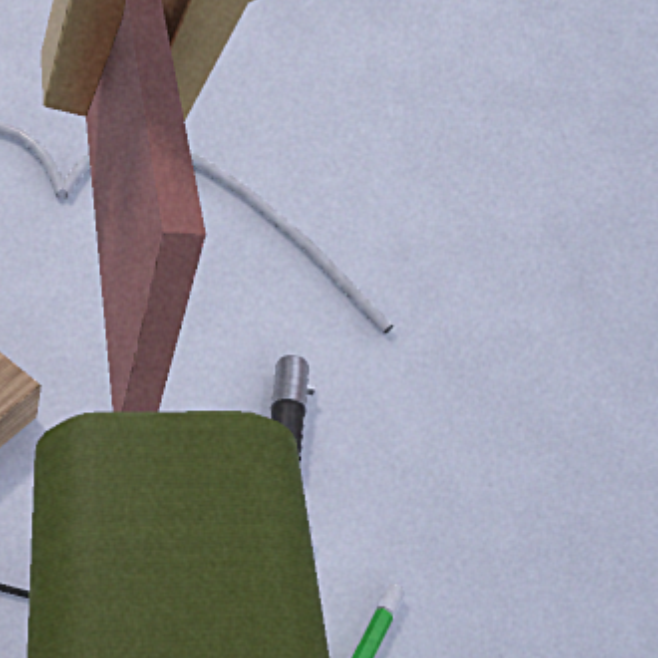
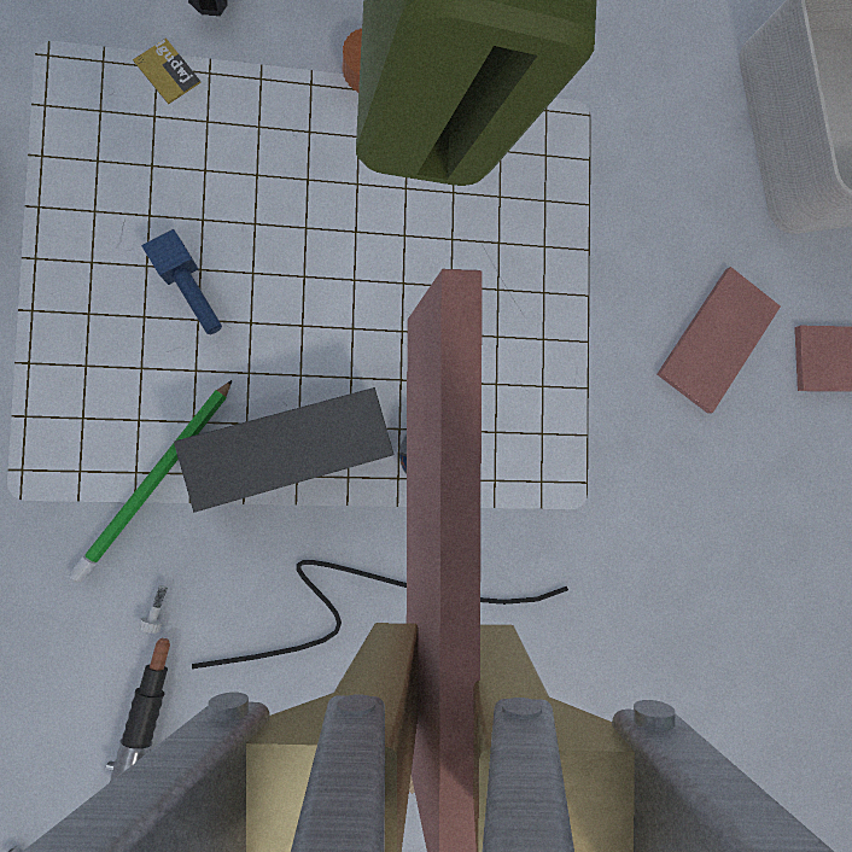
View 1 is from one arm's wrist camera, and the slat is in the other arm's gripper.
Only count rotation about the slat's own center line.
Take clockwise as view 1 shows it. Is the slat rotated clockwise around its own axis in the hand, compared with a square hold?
no
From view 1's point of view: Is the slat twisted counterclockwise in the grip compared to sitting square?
yes
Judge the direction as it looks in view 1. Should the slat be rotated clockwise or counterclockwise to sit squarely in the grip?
clockwise
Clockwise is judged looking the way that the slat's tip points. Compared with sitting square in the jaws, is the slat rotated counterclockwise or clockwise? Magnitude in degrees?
10.3° clockwise
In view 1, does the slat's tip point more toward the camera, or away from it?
toward
